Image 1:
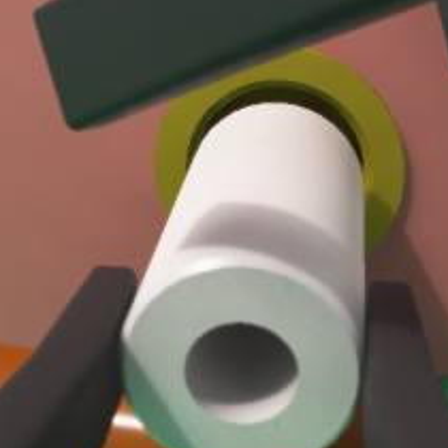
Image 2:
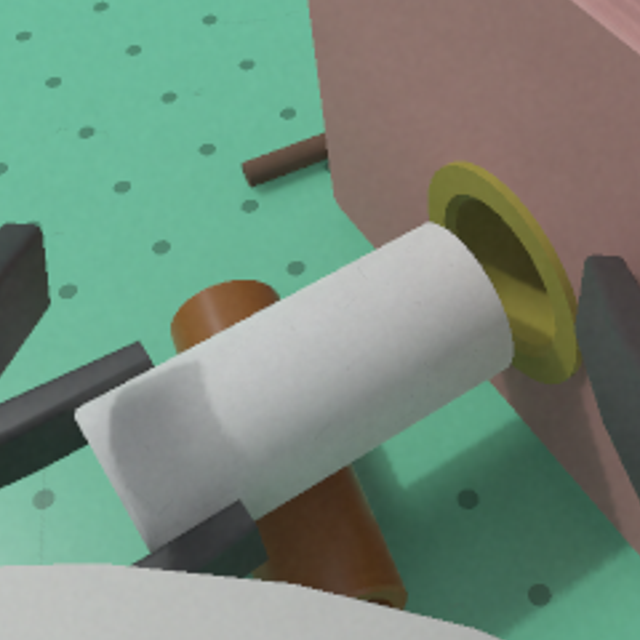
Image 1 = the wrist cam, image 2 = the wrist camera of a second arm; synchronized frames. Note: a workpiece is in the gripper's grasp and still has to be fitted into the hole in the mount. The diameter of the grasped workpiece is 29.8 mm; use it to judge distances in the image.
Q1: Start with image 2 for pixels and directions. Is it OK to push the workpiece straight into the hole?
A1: Yes. It's lined up and straight, so slide it straight in.
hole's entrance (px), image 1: (279, 172)
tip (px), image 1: (277, 187)
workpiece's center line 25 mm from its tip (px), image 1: (266, 242)
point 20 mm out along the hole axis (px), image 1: (272, 211)
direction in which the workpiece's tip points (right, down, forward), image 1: [-0.01, -0.45, 0.90]
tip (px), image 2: (462, 297)
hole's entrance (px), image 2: (497, 277)
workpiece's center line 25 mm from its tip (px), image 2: (344, 364)
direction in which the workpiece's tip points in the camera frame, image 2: [0.82, -0.46, 0.33]
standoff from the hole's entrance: 8 mm
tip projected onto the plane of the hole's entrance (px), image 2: (497, 277)
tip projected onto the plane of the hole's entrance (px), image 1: (279, 173)
